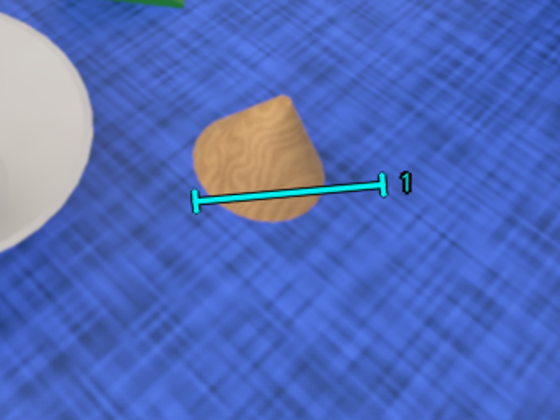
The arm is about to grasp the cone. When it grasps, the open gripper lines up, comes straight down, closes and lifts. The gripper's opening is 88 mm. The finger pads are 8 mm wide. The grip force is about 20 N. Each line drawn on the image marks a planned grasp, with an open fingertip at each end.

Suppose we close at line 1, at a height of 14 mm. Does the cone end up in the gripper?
No.
